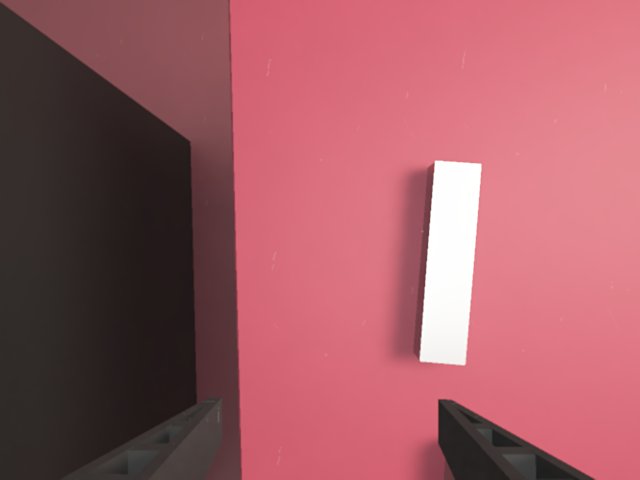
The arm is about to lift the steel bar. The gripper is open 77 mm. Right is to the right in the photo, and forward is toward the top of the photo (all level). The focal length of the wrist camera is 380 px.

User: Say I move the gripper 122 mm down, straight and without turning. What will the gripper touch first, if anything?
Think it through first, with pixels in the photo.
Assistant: Path of the gripper's tip: (329, 420) to (329, 336)
Height above the table: 184 mm to 62 mm
Nothing is in the way.
Answer: Nothing

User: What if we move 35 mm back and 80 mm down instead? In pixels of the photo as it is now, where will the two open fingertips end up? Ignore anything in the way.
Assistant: (261, 415) and (397, 416)

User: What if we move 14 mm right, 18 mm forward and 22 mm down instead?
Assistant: (269, 351) and (455, 352)
